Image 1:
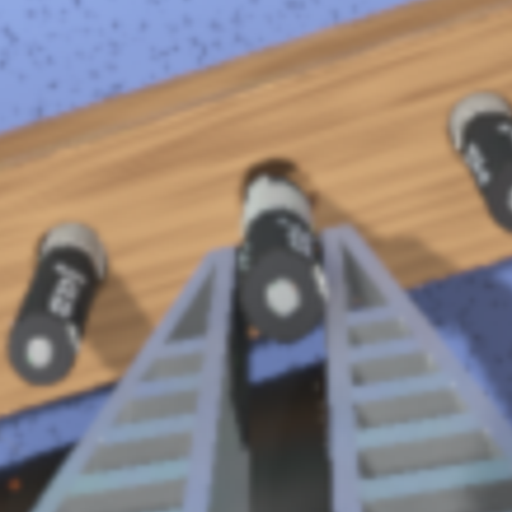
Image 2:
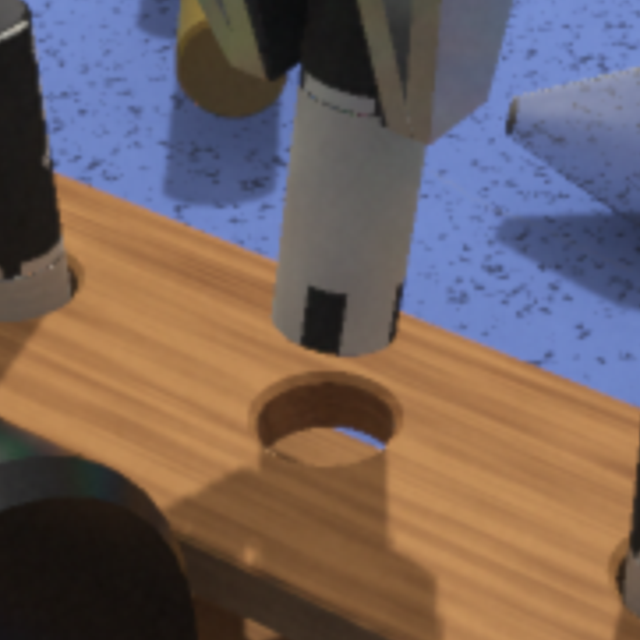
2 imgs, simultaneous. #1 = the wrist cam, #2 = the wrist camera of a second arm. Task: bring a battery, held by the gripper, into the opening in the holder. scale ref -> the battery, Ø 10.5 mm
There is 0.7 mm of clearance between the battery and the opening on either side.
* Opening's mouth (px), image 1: (277, 198)
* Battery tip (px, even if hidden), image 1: (276, 211)
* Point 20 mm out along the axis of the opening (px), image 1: (279, 253)
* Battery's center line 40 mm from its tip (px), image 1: (282, 286)
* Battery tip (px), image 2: (333, 327)
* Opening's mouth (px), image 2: (325, 417)
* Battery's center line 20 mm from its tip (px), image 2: (365, 101)
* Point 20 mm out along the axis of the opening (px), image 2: (318, 214)
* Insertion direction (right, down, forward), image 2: [-0.05, 0.72, 0.69]
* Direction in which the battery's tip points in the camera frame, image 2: [-0.19, 0.78, 0.60]
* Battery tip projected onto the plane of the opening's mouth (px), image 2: (336, 409)
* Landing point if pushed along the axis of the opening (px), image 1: (276, 189)
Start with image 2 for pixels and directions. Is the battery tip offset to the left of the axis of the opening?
No
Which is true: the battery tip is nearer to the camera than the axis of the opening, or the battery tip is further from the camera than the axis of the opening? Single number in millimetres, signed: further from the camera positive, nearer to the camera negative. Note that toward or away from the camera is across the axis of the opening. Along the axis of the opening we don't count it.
1
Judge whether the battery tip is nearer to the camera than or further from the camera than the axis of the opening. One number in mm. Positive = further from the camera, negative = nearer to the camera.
1
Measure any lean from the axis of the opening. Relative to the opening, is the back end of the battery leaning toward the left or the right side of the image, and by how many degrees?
Toward the right side, 9 degrees
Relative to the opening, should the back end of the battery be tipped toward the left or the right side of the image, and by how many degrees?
Toward the left side, 9 degrees
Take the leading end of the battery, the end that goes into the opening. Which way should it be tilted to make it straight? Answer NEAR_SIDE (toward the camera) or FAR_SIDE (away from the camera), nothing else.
FAR_SIDE
